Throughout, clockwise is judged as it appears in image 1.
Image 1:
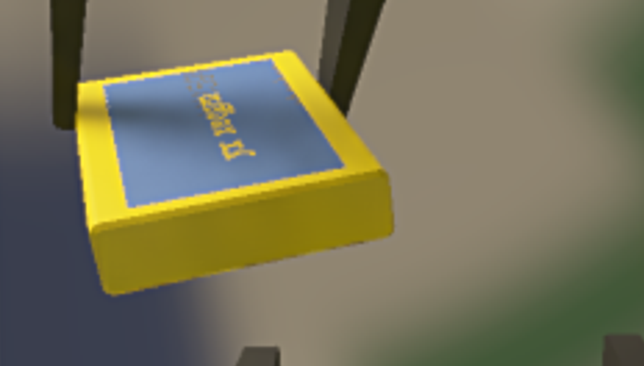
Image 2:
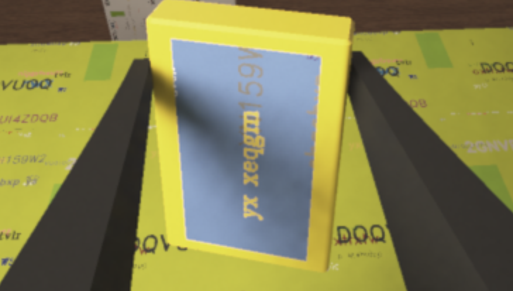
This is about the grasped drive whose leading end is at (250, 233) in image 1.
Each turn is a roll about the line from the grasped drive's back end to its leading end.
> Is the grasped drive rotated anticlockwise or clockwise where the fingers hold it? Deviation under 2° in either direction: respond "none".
anticlockwise
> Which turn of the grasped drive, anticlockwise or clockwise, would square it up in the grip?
clockwise
